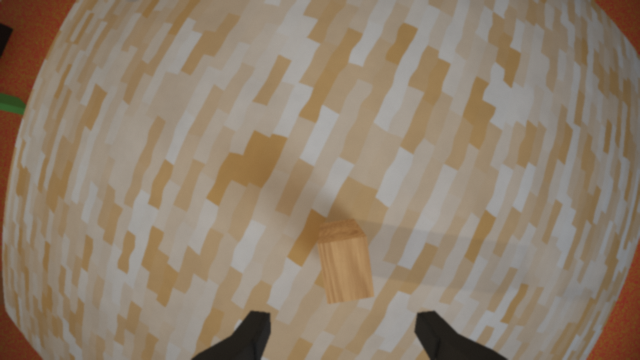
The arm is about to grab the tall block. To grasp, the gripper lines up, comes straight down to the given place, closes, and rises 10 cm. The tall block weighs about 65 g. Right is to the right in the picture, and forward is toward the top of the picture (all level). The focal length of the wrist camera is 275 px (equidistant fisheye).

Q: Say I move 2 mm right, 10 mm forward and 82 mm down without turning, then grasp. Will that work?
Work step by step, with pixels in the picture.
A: Open fingertips: (294, 259) and (387, 260)
Their height above the table: 50 mm
Way in: clear.
The fingers overlap it by 33 mm from their tips.
Width at the pads: 32 mm
Once gripped, the pads press on it about 10° from head-on.
Weight: about 65 g
Center of mass: (343, 254), 3 mm horizontally from the middle of where it's gripped
The pads can hold that.
Answer: Yes.
